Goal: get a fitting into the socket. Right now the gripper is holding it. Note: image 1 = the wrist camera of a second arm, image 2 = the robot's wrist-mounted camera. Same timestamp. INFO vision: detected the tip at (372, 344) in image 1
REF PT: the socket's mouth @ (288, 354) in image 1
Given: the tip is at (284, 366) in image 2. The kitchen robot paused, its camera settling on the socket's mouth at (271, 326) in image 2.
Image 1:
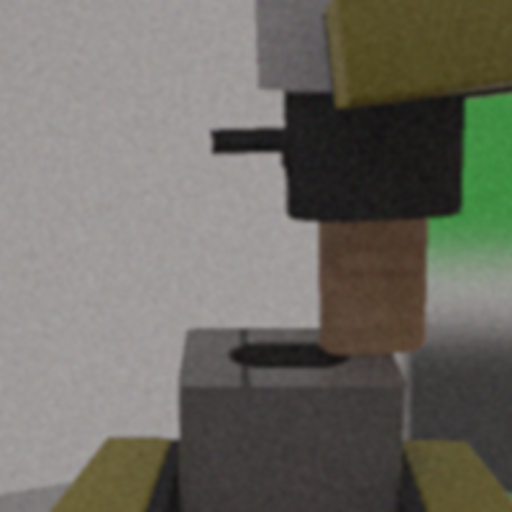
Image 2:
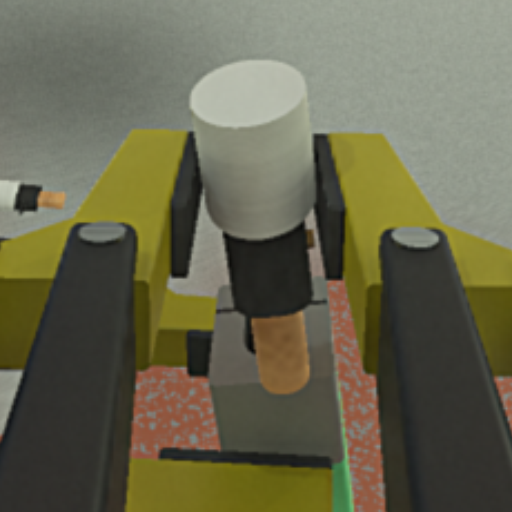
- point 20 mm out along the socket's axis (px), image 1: (291, 184)
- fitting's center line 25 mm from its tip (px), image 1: (373, 131)
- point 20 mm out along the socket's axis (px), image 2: (256, 222)
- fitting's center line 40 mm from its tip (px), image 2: (252, 128)
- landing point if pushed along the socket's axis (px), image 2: (284, 369)
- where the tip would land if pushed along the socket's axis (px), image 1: (371, 348)
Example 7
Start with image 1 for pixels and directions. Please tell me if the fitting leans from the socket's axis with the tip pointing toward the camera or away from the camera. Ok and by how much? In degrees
0°
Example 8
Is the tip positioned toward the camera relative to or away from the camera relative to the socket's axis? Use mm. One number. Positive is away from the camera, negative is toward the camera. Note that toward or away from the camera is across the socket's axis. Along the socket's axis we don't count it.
+3.2
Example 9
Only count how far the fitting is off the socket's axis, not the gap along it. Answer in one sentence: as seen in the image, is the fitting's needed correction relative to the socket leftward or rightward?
Its needed correction is leftward.
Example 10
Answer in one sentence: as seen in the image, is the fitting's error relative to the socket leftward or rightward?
Its error is rightward.
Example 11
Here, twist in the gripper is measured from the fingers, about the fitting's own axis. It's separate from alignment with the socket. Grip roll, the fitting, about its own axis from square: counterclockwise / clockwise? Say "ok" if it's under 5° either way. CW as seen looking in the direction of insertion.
ok
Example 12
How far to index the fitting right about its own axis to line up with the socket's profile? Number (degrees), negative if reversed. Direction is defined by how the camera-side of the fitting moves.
-2
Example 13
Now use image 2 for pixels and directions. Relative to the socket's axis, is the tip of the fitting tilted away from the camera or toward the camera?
toward
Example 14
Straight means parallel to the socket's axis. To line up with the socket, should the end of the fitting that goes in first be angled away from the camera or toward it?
away
